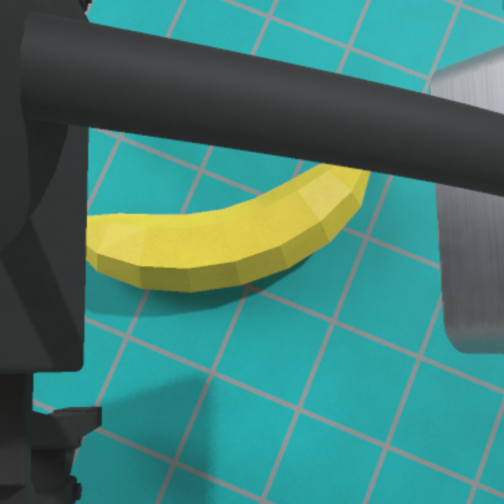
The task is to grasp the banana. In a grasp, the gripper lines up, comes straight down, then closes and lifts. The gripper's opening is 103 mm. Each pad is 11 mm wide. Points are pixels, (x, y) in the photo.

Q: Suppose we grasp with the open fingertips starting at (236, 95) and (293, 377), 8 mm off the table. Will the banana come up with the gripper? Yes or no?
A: Yes
